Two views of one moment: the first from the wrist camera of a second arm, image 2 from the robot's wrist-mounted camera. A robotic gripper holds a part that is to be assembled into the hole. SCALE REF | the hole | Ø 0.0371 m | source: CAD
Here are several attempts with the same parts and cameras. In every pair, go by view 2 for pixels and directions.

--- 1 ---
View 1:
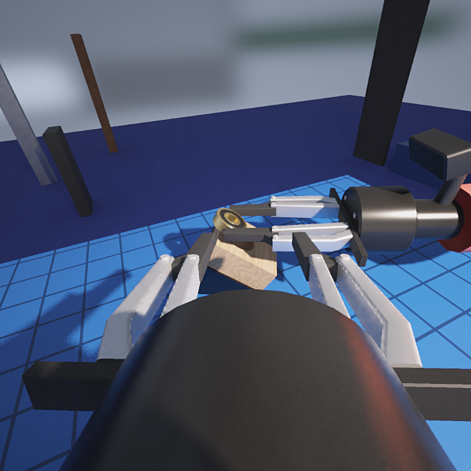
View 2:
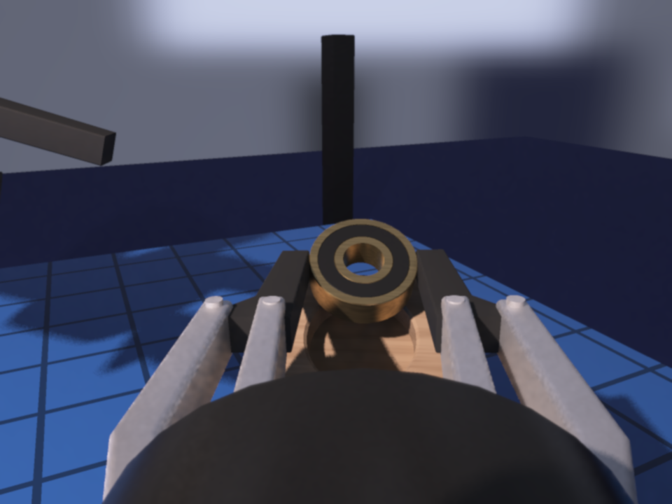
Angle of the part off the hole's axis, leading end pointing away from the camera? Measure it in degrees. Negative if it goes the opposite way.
0

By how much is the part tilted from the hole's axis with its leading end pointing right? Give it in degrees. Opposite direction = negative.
-4

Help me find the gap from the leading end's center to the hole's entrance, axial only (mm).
5 mm

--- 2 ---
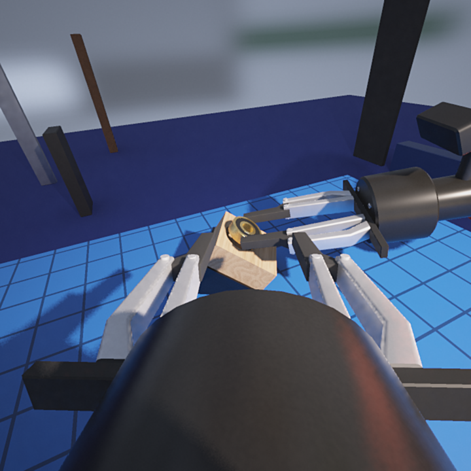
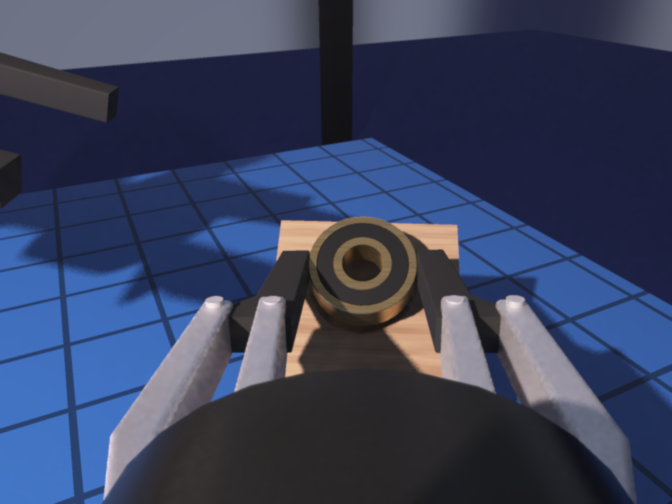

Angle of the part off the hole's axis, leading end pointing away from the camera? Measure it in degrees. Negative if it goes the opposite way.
0

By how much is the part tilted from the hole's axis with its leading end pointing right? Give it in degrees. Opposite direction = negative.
0

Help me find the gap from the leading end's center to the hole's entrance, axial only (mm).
5 mm

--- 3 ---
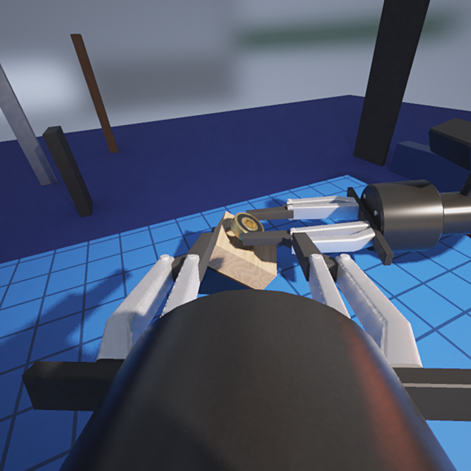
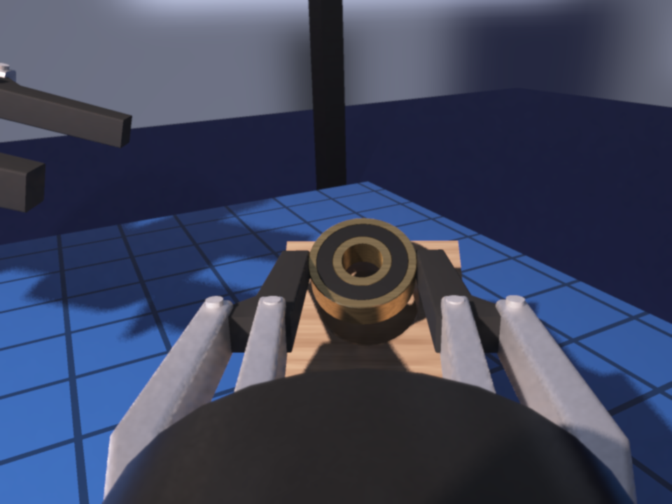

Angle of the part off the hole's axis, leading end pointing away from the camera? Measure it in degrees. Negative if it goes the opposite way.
-1

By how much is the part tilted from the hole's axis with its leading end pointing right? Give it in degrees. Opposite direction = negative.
+1

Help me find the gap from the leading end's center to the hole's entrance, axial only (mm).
11 mm

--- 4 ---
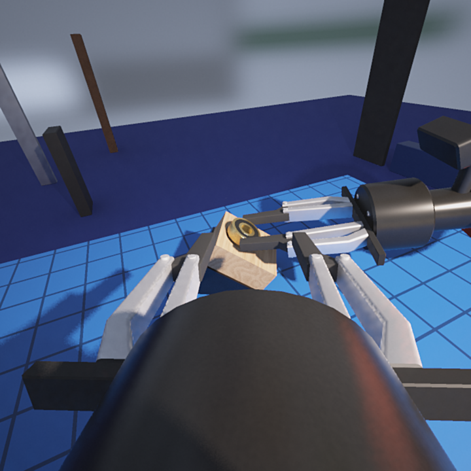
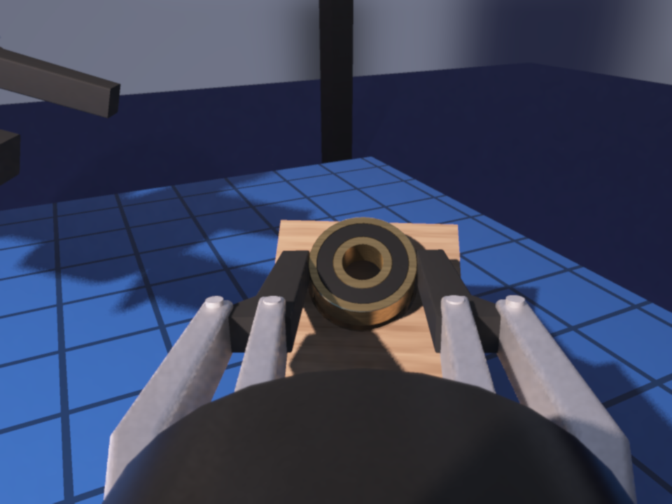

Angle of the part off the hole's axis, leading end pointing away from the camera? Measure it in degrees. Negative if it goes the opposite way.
+1

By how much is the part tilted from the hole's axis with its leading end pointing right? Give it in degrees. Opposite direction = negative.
0

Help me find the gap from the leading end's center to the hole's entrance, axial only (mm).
2 mm

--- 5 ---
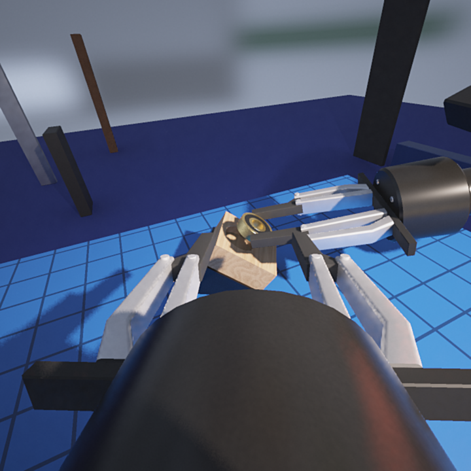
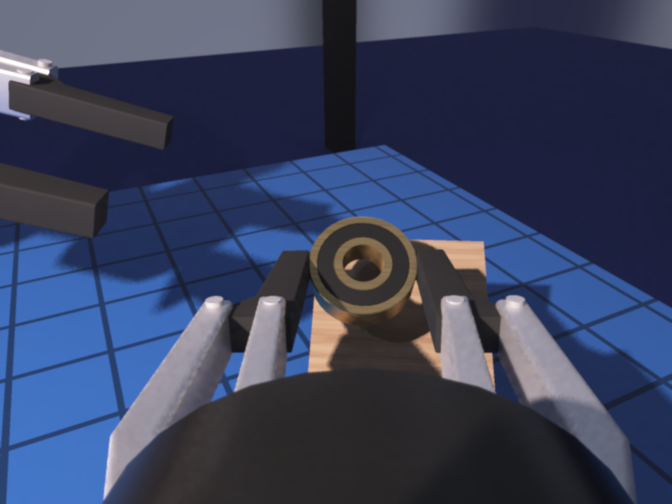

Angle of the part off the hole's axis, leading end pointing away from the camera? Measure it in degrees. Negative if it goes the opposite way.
0

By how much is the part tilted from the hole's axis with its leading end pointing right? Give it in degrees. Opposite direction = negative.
-2

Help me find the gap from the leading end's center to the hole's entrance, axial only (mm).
22 mm

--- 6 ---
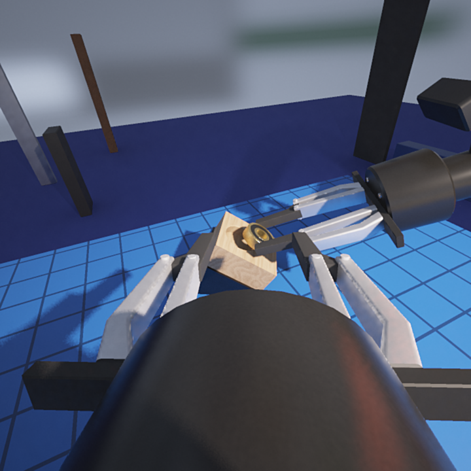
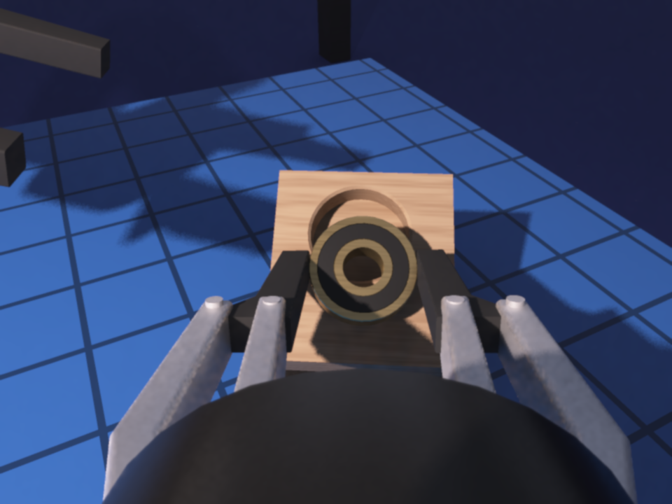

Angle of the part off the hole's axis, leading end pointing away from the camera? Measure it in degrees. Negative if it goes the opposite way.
+3

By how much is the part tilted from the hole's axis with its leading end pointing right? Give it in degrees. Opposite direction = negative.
-2

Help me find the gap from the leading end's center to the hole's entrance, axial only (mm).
5 mm
